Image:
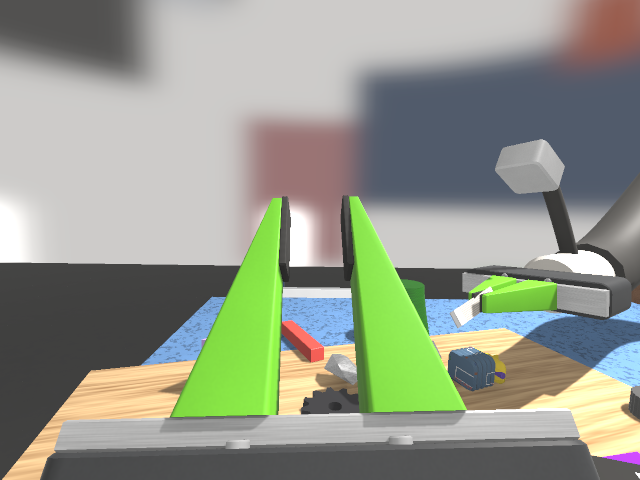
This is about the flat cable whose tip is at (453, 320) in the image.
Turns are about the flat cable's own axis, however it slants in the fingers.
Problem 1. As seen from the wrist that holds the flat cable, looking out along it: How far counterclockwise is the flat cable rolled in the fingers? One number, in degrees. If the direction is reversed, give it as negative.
-22
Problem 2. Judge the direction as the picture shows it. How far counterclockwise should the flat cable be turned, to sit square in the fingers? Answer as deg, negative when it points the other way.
-22
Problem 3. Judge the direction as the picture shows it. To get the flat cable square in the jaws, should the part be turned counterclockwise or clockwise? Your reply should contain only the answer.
clockwise
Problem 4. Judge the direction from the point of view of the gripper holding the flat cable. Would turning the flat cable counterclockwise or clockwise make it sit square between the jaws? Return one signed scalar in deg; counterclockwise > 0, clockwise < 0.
22
